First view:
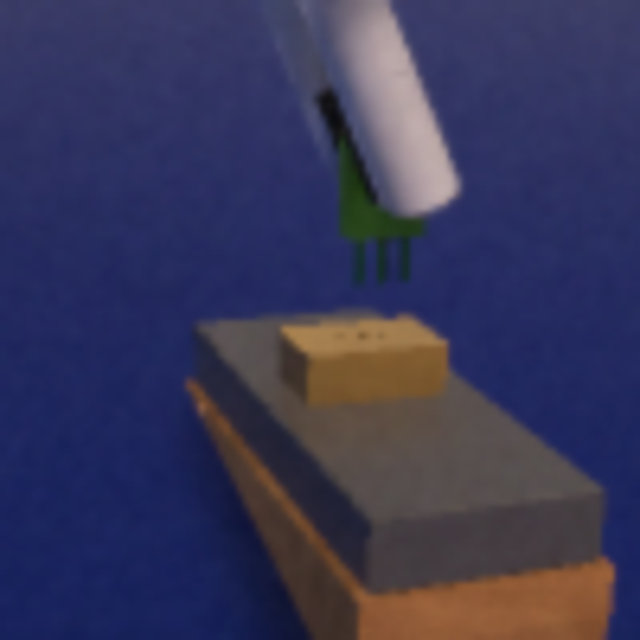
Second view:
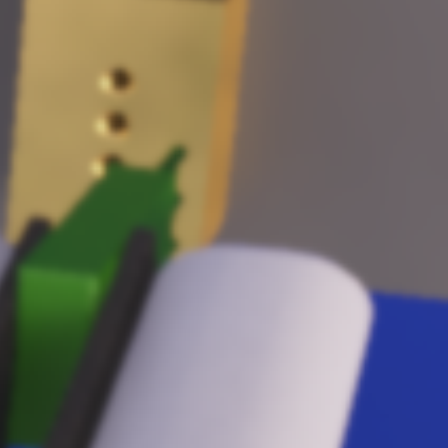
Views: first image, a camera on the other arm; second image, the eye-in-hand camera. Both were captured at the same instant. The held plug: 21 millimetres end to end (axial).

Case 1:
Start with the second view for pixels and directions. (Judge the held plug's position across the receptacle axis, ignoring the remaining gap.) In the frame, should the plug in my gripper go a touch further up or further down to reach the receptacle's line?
up
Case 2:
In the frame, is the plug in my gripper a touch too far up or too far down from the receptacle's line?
down
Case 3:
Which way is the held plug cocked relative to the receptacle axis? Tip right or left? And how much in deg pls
2.4 degrees right
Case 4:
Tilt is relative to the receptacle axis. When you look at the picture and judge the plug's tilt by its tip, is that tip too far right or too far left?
The tip is too far right.
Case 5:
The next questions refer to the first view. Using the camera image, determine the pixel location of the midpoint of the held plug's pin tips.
(381, 282)
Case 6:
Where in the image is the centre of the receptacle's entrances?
(362, 336)
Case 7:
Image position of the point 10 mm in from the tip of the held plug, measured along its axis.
(381, 214)
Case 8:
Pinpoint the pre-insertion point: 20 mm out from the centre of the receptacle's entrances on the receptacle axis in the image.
(365, 205)
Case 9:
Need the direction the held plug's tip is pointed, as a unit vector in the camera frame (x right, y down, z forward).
[0.01, 0.98, 0.21]
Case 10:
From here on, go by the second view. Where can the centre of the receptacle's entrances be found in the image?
(114, 124)
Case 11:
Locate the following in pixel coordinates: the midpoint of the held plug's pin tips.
(173, 199)
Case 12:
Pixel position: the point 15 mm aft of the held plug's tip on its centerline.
(91, 308)
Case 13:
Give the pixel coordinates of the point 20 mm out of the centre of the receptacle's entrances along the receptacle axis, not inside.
(11, 253)
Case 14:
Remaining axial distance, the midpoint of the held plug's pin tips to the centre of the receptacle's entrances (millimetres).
10.2 mm
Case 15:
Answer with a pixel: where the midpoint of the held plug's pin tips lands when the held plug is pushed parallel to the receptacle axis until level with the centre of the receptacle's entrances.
(213, 137)
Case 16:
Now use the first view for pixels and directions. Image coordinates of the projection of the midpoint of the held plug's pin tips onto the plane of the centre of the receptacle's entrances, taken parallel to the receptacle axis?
(379, 350)
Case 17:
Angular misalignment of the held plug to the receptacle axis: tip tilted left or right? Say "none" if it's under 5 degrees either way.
none
